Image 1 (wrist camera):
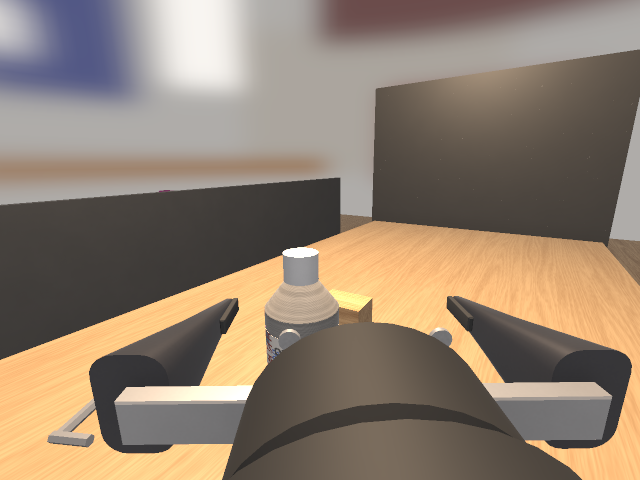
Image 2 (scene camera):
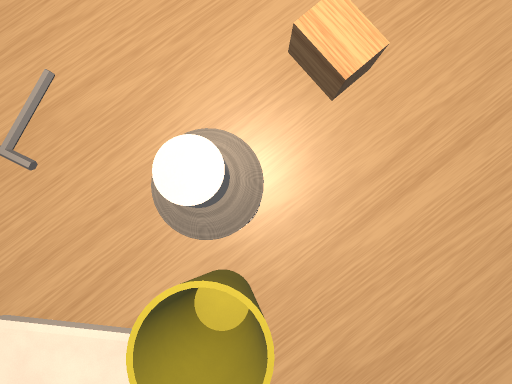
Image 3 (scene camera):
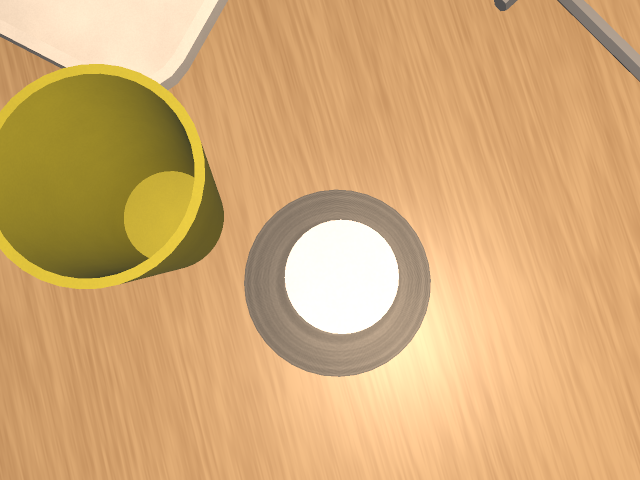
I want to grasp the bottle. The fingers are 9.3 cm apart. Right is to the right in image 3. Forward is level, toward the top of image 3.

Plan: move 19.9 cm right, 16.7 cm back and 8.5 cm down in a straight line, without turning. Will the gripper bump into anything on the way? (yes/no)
yes
